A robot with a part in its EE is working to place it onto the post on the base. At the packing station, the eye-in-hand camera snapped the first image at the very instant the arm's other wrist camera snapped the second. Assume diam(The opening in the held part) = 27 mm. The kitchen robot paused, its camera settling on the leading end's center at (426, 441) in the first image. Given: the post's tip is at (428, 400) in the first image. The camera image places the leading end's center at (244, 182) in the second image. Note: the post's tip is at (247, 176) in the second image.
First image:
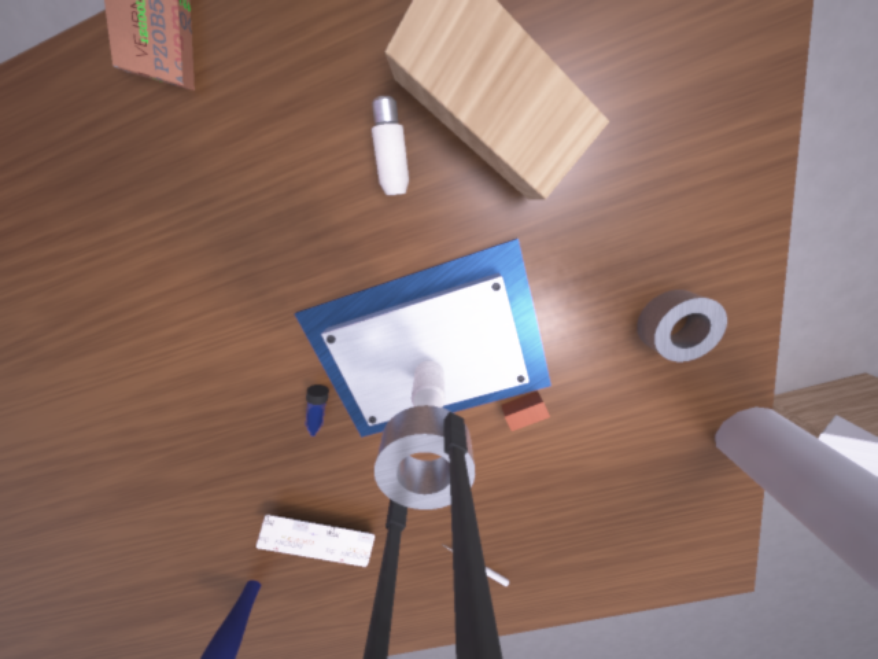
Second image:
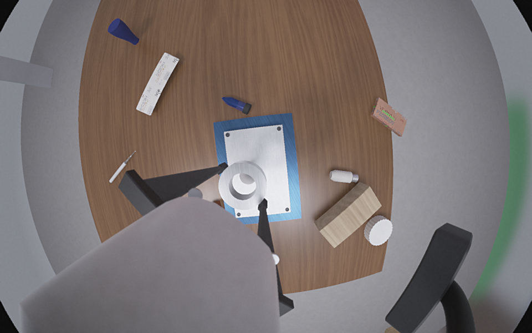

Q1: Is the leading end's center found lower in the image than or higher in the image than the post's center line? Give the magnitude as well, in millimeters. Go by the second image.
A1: 0 mm

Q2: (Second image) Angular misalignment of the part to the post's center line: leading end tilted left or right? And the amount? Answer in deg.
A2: 0°
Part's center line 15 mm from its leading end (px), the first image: (425, 463)
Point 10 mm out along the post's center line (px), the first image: (427, 410)
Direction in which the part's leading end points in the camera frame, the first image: [0.00, -0.38, 0.92]
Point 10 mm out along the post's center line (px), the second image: (247, 177)
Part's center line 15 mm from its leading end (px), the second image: (243, 185)
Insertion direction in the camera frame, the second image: [0.00, -0.12, 0.99]
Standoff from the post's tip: 37 mm
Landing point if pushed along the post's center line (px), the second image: (247, 176)
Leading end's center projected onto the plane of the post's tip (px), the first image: (428, 400)
